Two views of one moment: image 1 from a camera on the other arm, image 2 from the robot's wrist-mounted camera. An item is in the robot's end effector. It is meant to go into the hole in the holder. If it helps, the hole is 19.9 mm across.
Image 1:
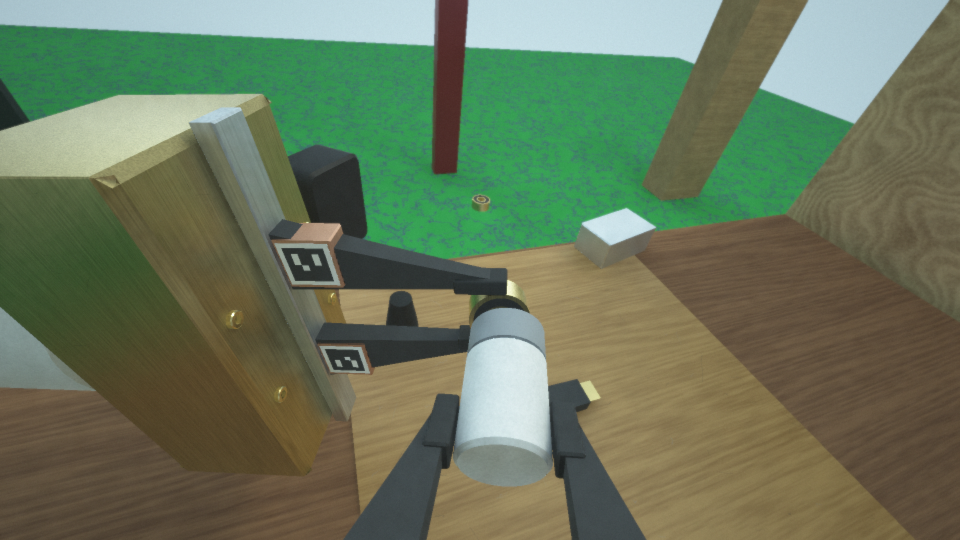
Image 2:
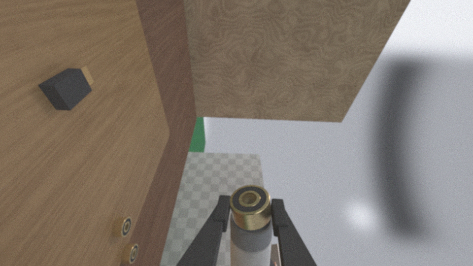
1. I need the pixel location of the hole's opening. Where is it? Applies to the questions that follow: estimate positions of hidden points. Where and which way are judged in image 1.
[507, 333]
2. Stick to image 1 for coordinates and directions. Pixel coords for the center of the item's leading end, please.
[499, 320]
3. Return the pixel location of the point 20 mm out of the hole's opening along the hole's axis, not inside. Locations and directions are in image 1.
[508, 290]
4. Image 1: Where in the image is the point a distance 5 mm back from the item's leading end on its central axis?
[498, 311]
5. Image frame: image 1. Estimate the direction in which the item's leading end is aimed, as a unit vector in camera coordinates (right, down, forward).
[0.02, 0.48, -0.88]
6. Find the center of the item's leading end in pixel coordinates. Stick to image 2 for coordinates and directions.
[252, 212]
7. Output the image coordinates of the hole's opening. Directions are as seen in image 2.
[251, 217]
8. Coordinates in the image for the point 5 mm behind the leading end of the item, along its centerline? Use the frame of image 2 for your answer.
[250, 205]
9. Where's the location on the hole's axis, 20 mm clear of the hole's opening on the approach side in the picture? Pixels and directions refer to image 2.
[252, 184]
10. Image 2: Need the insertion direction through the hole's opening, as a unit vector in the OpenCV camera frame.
[0.00, 0.95, 0.31]
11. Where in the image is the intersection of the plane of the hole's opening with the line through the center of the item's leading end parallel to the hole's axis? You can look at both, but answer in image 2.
[251, 220]
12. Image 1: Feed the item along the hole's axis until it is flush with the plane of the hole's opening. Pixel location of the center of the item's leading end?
[499, 332]
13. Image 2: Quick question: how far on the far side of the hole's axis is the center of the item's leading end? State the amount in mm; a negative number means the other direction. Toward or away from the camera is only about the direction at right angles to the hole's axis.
-2.5
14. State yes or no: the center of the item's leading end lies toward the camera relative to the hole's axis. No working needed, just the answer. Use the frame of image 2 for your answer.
Yes
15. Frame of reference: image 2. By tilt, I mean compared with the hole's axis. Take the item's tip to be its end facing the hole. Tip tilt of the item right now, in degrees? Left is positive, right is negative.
-10°
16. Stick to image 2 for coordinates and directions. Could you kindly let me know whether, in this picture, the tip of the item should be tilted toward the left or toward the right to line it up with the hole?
The tip should be tilted toward the left.
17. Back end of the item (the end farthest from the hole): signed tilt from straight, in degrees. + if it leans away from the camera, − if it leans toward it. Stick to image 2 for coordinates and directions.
-7°
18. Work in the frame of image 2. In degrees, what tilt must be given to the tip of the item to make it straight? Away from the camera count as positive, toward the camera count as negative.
-7°
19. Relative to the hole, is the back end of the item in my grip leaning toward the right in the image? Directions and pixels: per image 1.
No
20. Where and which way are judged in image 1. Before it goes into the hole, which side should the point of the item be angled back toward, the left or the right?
It should be angled back toward the left.
